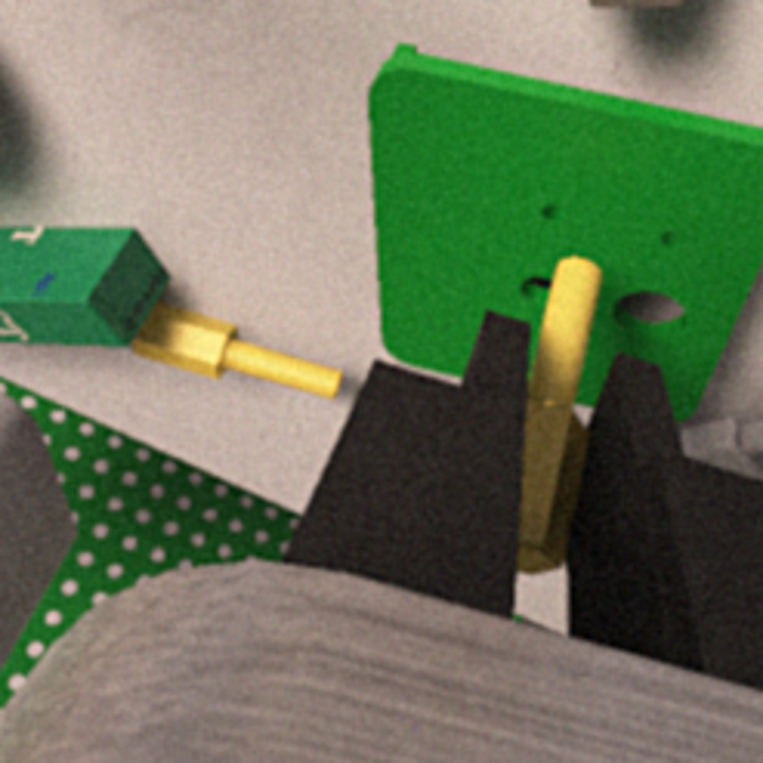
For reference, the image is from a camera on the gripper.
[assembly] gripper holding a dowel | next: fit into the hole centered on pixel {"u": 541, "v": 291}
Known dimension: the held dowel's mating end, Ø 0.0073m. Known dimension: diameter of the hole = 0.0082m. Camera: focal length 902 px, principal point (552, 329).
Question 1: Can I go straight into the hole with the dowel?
Not yet. Swing the dowel's tail end 6° toward the camera, pivoting on its tip. Shift the dowel 5.6 mm left and 21.5 mm away from the camera. Then slide it straight in.
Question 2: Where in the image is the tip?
(579, 272)
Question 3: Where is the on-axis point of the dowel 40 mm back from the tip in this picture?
(525, 500)
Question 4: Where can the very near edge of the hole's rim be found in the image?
(544, 277)
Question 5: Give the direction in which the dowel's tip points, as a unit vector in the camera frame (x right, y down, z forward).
[0.20, -0.82, 0.53]
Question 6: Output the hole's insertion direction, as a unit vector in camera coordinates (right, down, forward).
[0.19, -0.77, 0.61]
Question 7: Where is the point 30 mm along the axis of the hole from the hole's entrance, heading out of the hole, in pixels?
(506, 423)
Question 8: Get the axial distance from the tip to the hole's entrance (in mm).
12.3 mm
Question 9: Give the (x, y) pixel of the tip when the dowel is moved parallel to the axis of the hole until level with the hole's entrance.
(591, 220)
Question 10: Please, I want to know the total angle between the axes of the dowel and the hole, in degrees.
6°
